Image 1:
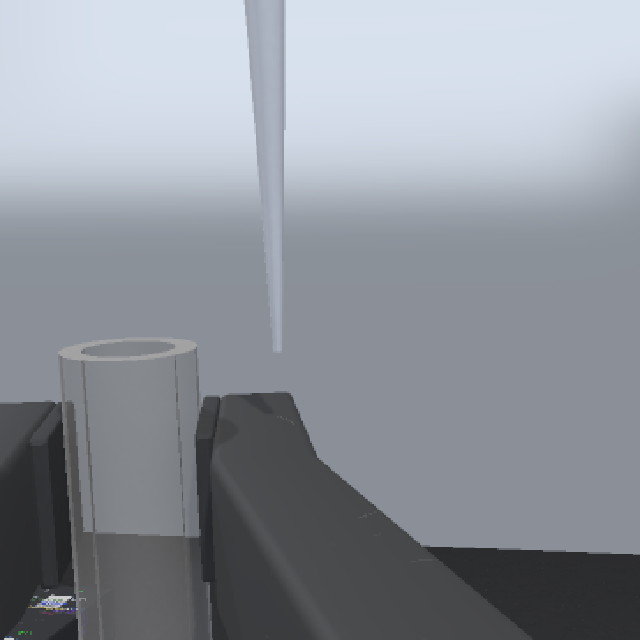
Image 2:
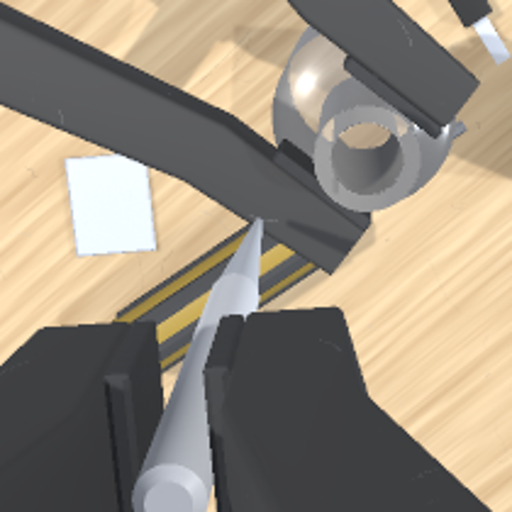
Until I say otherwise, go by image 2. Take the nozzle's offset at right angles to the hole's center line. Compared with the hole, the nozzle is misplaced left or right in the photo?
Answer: Left
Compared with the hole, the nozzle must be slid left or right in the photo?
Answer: Right
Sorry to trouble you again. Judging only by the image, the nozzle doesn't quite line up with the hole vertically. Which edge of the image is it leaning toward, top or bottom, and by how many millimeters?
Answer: Bottom, 9 mm
